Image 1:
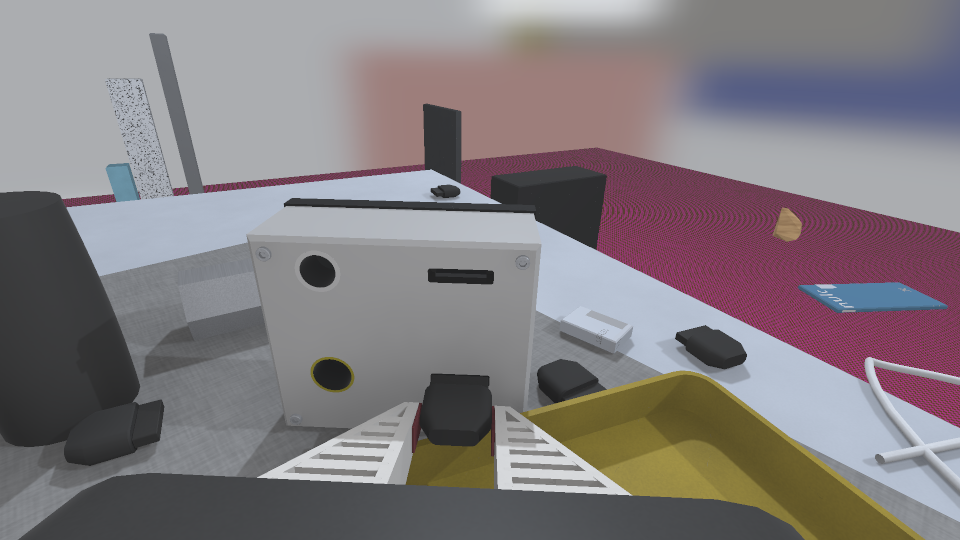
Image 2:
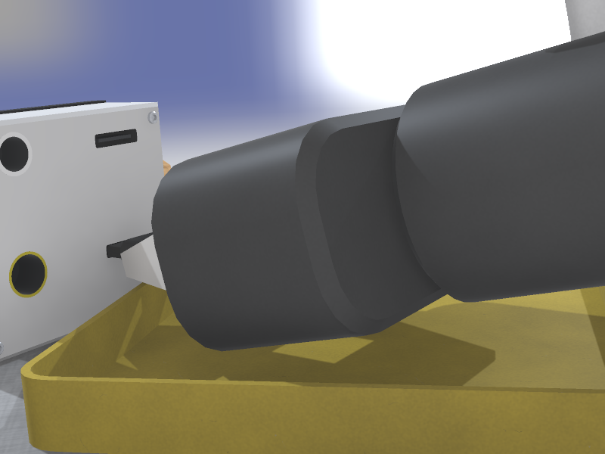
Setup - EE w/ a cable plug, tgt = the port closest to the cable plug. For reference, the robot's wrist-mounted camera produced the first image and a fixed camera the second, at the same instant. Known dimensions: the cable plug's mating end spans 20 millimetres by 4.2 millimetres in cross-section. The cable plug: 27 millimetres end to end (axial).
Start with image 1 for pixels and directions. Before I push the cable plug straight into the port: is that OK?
Yes. It's lined up and straight, so push it straight in.

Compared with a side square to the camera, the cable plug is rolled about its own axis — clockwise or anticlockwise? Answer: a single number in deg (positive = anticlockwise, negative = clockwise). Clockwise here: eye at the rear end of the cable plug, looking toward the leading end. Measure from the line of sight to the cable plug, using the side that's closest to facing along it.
5
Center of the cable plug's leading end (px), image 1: (459, 380)
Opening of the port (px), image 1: (460, 380)
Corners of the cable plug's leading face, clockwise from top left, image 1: (431, 374), (488, 376), (488, 386), (431, 383)
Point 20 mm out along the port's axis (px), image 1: (455, 421)
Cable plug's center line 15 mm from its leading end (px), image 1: (456, 410)
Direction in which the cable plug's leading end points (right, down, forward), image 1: [0.04, -0.42, 0.91]
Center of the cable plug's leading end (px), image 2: (127, 245)
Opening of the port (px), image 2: (127, 246)
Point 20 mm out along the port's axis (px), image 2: (165, 250)
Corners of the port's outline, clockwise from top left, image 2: (105, 245), (146, 234), (147, 246), (107, 258)
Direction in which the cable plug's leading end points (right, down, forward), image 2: [-0.82, -0.07, 0.57]
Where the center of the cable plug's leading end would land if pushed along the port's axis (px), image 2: (127, 245)
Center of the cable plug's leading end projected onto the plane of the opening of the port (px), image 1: (459, 379)

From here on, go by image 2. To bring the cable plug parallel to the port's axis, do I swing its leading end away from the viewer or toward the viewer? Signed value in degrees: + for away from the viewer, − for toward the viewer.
0

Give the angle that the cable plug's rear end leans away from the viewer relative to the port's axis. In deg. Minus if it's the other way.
0

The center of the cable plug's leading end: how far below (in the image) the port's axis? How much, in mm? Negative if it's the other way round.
-0.1
